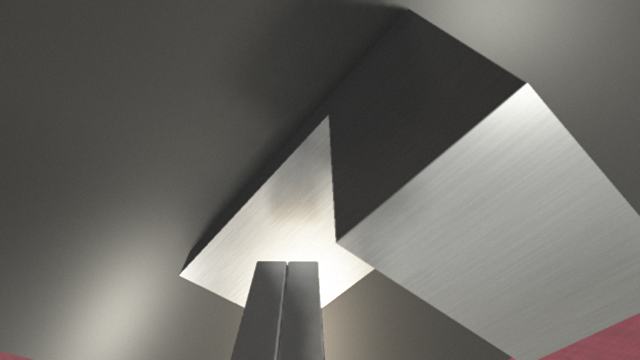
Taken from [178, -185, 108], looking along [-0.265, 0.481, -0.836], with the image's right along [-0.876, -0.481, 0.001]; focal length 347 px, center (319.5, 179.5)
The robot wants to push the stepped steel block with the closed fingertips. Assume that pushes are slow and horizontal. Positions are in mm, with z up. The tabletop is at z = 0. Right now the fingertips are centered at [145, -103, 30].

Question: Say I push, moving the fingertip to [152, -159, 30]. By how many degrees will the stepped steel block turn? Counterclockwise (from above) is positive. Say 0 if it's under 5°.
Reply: -13

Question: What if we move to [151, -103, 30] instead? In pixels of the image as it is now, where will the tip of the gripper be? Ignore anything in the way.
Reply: [269, 268]

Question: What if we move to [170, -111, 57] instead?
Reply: [196, 307]
